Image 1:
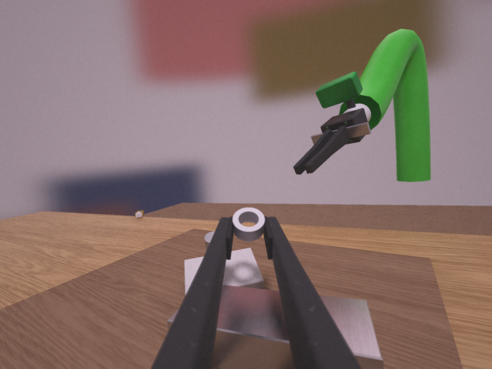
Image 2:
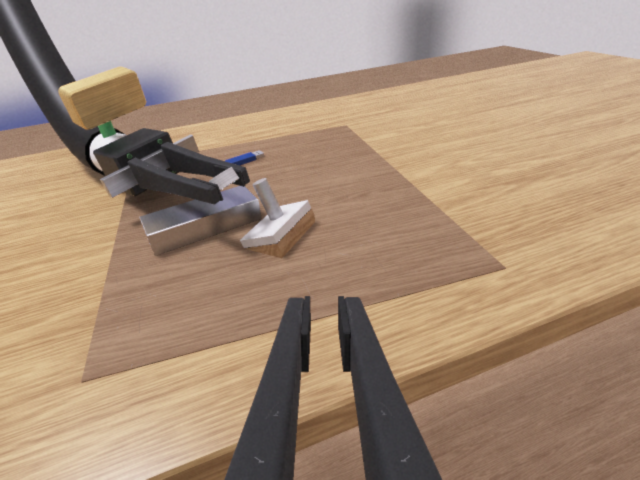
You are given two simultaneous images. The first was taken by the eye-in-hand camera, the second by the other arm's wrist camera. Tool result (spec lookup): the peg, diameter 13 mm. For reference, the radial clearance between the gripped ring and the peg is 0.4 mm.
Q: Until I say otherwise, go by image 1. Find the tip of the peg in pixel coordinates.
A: (213, 237)
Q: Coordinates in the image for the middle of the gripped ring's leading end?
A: (248, 229)
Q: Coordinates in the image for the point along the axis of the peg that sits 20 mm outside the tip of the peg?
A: (211, 214)
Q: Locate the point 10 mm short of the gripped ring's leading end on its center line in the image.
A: (248, 219)
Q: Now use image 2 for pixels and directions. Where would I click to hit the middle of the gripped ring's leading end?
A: (227, 185)
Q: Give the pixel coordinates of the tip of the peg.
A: (259, 181)
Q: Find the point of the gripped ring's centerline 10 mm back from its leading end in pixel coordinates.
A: (220, 174)
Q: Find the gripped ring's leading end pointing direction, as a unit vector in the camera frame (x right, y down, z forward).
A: [0.53, 0.82, 0.21]
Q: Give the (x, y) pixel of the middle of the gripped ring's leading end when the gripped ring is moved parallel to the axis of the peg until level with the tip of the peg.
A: (233, 196)
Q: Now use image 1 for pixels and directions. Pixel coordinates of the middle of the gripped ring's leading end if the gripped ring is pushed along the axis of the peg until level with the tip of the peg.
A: (248, 240)
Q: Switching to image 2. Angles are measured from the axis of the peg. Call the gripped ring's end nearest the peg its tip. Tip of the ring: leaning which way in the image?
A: Right
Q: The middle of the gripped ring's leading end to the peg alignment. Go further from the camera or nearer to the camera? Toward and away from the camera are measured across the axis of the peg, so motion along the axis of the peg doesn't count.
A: Further
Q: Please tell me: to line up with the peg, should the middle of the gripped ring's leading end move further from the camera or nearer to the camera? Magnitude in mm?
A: Further, 9.3 mm
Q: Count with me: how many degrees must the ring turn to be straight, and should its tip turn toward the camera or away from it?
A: 11 degrees, away from the camera.
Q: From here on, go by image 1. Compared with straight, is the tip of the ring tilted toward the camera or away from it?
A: The tip is tilted 12° away from the camera.
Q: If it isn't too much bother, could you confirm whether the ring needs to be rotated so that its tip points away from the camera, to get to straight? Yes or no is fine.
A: No
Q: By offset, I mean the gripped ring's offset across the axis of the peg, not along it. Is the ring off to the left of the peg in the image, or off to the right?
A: It's off to the right.
